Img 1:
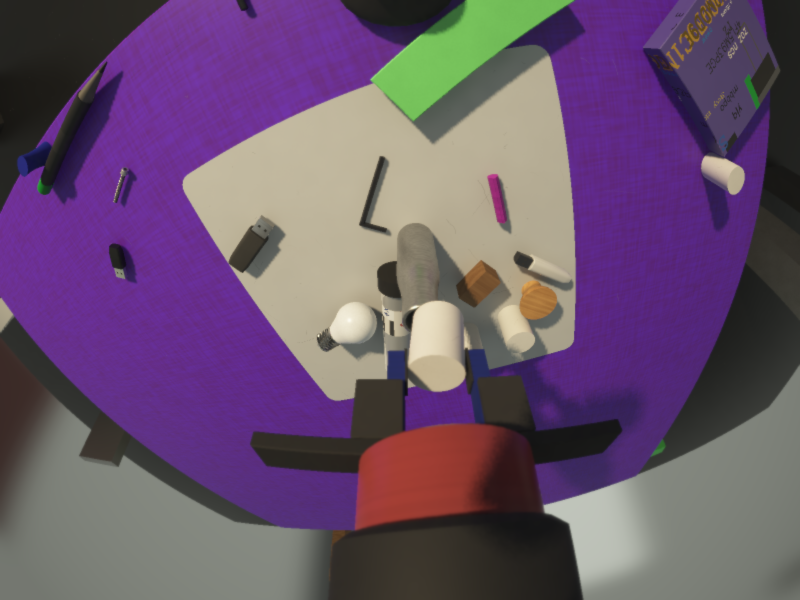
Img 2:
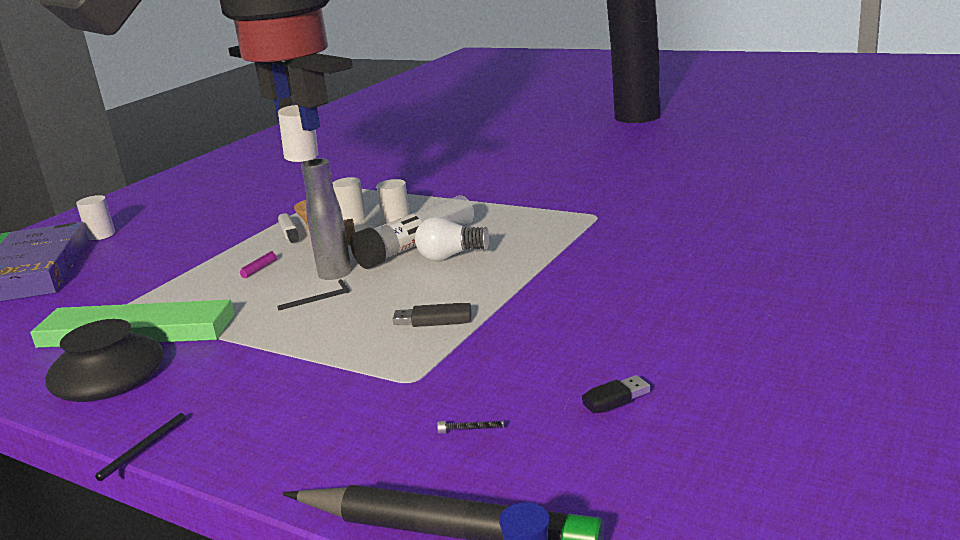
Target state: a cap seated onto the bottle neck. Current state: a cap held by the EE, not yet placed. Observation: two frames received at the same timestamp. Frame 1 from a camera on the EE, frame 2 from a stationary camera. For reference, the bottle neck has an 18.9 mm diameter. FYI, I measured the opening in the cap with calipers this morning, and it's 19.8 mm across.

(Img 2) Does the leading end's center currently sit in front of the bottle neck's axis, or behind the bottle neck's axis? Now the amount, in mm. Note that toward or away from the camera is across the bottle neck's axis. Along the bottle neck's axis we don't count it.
4.0 mm behind
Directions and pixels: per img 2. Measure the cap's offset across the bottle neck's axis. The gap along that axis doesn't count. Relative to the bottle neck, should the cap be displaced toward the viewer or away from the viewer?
Toward the viewer
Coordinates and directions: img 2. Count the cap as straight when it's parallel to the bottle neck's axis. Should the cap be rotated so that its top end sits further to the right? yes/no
no
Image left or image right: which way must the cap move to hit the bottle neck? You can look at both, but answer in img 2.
Image right
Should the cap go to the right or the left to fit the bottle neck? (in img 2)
It should go to the right.
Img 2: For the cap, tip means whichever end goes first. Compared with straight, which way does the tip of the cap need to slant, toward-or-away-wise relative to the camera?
Toward the camera
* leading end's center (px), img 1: (438, 320)
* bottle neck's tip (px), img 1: (421, 321)
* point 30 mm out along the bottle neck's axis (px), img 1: (424, 369)
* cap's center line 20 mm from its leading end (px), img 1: (437, 352)
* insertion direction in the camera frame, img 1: [0.00, -0.63, 0.78]
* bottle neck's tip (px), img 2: (314, 162)
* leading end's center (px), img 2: (301, 155)
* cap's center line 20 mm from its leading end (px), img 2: (297, 127)
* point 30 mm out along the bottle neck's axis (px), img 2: (306, 119)
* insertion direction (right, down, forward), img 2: [0.10, 0.90, 0.41]
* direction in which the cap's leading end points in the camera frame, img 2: [0.02, 0.87, 0.49]
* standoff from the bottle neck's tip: 5.1 mm
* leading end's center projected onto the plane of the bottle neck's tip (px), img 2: (302, 162)
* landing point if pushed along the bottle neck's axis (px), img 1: (437, 312)
